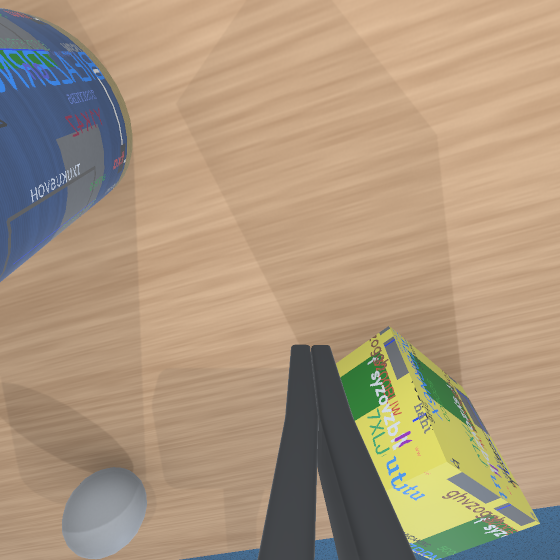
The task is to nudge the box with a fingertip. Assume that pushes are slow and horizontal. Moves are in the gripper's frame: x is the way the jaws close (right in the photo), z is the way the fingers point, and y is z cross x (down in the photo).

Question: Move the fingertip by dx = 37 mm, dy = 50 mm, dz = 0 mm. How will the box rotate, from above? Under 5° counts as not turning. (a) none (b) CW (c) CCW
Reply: a

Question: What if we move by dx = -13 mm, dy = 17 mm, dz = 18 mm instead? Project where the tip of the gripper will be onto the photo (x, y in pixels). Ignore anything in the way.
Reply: (260, 361)

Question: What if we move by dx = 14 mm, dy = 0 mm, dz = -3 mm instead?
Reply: (361, 375)

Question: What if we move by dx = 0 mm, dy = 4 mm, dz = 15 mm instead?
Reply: (304, 340)

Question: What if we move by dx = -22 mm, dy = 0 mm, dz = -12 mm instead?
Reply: (219, 405)
